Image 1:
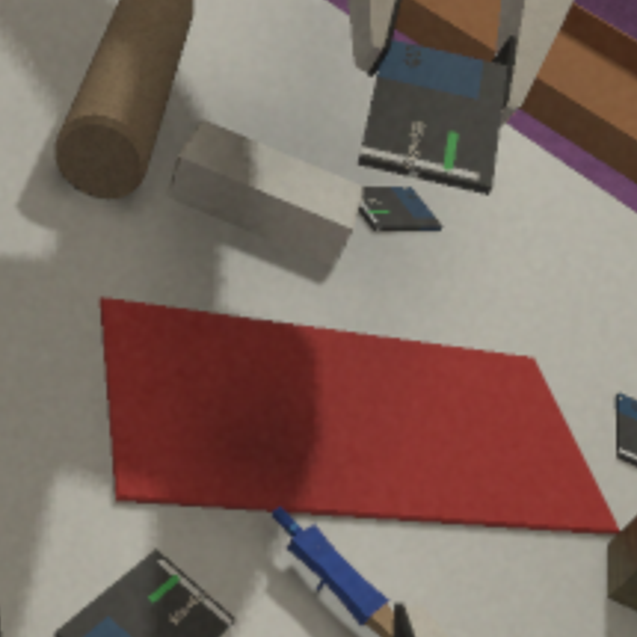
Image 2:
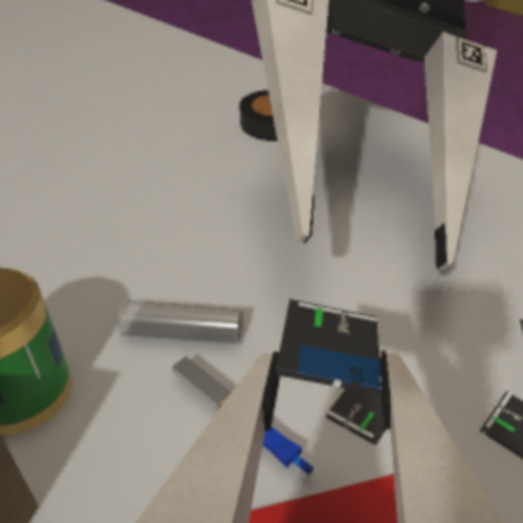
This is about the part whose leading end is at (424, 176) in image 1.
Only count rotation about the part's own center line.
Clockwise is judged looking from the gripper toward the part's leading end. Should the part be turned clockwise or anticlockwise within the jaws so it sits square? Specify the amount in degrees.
Anticlockwise, 13.6 deg
